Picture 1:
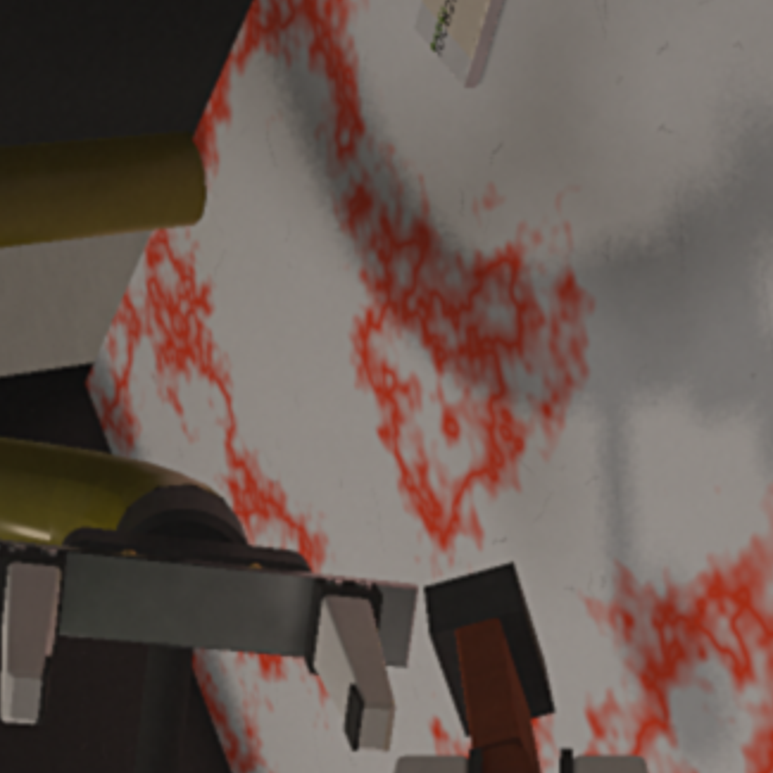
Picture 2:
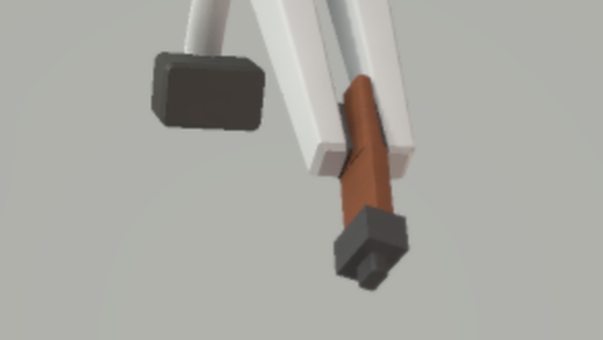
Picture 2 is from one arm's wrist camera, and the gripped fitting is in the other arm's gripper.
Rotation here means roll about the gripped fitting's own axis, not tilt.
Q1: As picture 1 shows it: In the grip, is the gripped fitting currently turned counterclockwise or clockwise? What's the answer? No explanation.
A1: counterclockwise
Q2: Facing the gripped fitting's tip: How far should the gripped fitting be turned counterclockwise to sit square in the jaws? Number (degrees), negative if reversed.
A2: 14
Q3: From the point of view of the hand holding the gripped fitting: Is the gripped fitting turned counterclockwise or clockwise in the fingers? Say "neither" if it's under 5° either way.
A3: counterclockwise
